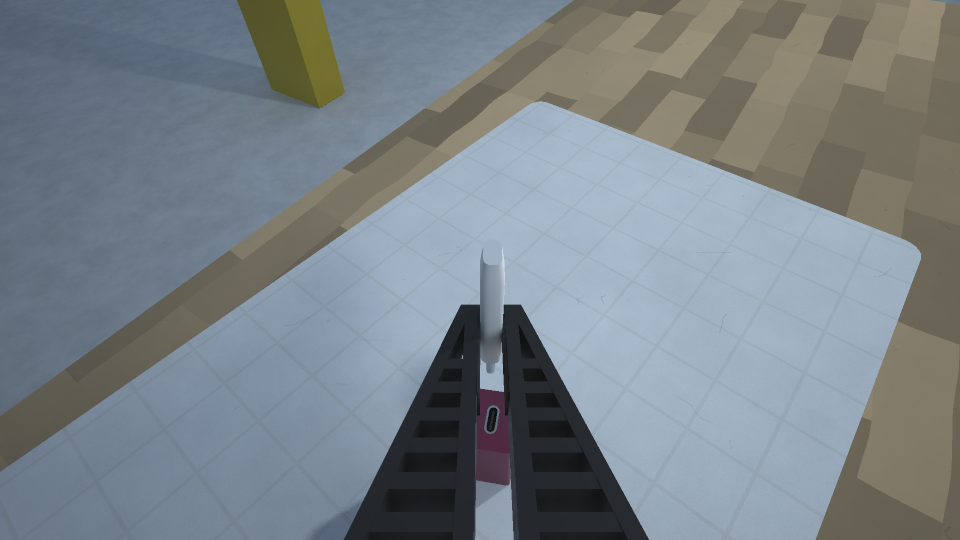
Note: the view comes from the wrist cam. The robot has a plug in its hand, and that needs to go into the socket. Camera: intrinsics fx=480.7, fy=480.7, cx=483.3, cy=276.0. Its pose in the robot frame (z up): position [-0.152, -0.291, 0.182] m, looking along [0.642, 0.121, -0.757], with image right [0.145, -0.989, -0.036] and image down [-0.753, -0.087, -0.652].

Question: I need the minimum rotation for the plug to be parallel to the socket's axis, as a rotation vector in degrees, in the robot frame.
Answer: [-2, 0, 0]
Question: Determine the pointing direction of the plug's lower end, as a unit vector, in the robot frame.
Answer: [0.00, 0.04, -1.00]
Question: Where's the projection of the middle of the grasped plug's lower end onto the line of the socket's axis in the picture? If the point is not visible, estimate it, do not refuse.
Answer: [489, 376]
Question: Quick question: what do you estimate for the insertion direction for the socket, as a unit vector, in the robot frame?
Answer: [0.00, 0.00, -1.00]
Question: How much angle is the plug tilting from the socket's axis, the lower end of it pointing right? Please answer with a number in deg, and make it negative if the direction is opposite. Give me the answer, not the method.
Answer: -2
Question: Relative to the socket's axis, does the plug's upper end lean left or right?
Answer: right
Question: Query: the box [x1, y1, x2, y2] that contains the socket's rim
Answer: [486, 407, 497, 431]
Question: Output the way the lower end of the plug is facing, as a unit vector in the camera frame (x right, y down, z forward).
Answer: [0.00, 0.65, 0.76]
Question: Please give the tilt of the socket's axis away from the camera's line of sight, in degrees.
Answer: 24 deg
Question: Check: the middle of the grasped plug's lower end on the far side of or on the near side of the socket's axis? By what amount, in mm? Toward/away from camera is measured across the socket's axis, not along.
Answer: far side, 4.9 mm
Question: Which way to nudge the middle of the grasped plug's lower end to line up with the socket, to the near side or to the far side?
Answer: near side
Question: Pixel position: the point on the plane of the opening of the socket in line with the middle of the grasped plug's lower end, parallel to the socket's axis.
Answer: [492, 405]
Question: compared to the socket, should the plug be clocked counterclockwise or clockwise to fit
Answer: clockwise
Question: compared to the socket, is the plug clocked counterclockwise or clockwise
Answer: counterclockwise
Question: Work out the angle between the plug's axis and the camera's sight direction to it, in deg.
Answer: 30 deg
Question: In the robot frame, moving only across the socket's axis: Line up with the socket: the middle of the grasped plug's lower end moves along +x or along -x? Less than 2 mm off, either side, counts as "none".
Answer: -x
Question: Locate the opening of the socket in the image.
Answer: [491, 419]
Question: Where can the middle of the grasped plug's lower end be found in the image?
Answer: [490, 361]
